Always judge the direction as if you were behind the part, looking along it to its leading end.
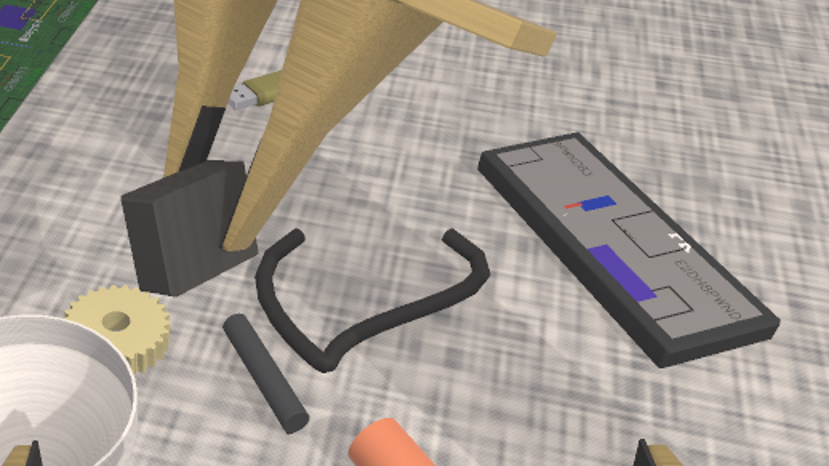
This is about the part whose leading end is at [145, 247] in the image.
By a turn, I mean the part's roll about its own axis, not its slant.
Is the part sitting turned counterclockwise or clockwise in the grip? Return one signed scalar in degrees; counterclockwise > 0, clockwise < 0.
-24
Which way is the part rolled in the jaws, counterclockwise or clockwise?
clockwise
